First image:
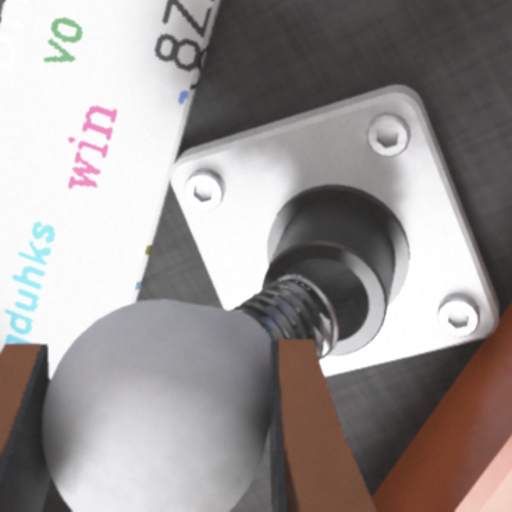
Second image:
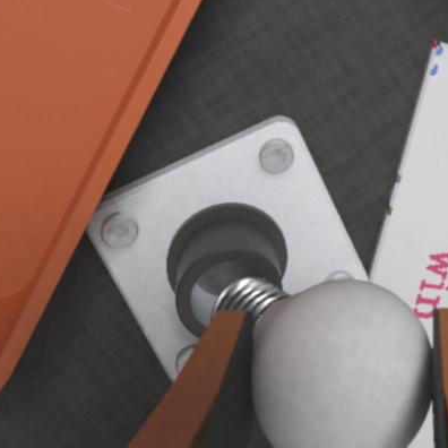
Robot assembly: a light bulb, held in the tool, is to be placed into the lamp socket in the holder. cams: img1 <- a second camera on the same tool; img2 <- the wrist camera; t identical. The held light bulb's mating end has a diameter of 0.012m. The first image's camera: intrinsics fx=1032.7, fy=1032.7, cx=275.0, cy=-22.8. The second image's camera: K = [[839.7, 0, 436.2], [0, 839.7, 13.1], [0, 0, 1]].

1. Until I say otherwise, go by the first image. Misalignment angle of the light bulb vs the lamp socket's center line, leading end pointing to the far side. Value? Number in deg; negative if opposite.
-11.0

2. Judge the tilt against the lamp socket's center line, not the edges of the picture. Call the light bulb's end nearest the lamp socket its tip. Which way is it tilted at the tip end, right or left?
right
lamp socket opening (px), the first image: (323, 301)
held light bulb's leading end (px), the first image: (306, 314)
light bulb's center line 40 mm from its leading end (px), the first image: (68, 477)
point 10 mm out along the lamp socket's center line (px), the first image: (311, 340)
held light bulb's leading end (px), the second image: (240, 310)
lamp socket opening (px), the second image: (230, 297)
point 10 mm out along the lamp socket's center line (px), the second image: (231, 328)
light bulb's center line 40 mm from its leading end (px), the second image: (404, 412)
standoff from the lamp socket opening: 4.2 mm
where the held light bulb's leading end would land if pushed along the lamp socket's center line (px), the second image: (239, 297)
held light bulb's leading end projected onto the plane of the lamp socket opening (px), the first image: (312, 298)
